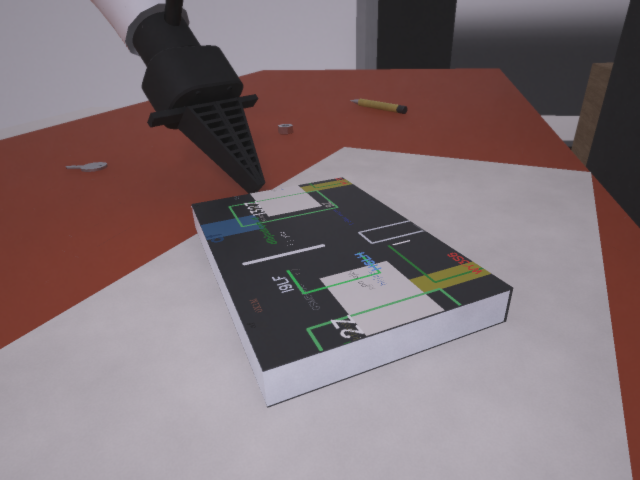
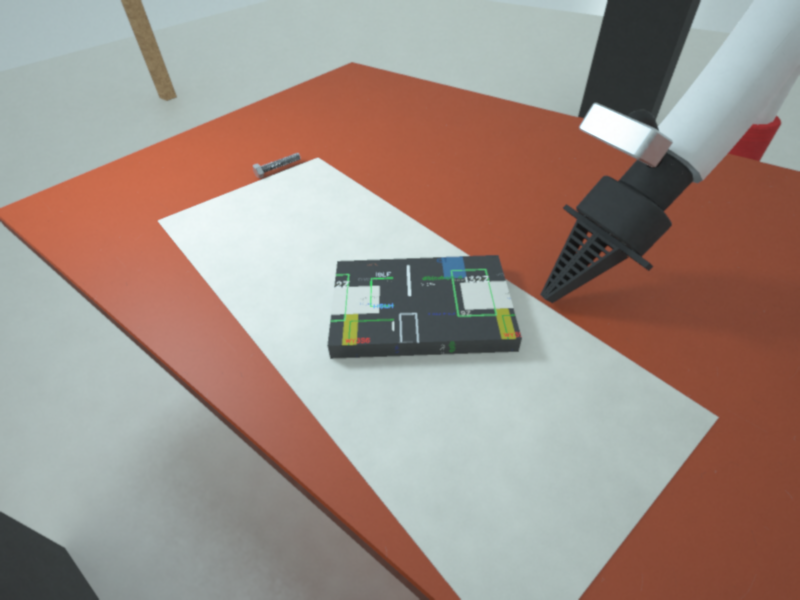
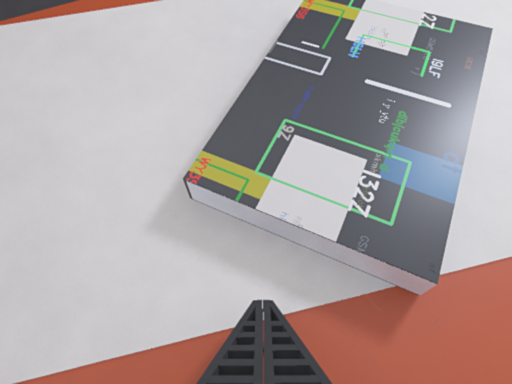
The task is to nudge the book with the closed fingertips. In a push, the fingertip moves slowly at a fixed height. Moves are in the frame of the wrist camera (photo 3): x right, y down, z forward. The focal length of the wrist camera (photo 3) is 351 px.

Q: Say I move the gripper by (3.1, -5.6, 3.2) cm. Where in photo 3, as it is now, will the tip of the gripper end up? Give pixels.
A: (320, 190)

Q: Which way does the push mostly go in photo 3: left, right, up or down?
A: up

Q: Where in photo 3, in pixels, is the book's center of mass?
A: (354, 106)

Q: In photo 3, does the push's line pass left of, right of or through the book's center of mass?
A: Through it

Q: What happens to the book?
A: It slides along with almost no turn.
